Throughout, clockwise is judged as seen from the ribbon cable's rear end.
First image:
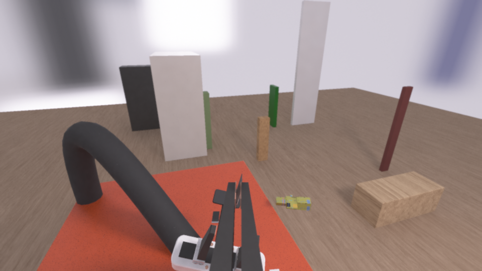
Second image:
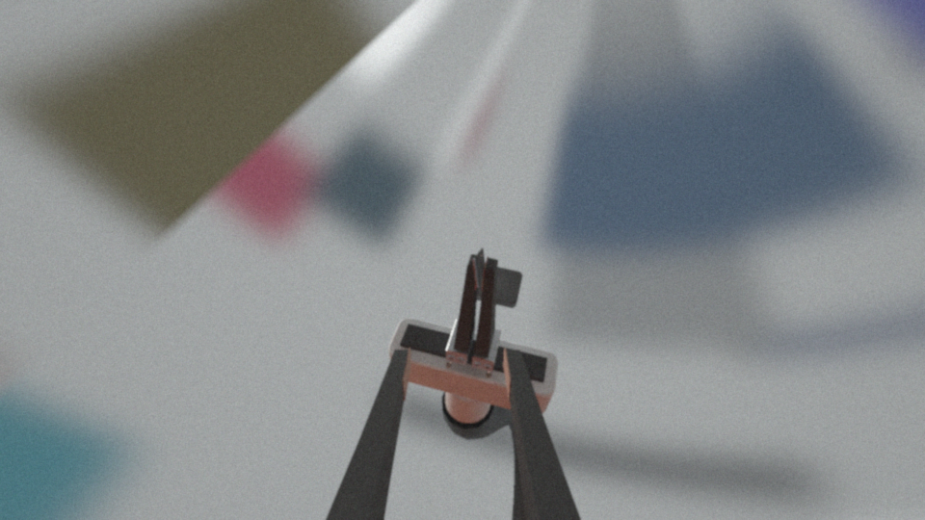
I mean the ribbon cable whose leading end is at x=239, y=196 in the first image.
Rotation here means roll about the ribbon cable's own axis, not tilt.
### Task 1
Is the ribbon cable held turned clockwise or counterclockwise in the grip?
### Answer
clockwise
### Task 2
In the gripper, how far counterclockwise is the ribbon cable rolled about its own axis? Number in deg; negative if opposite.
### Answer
-17.6
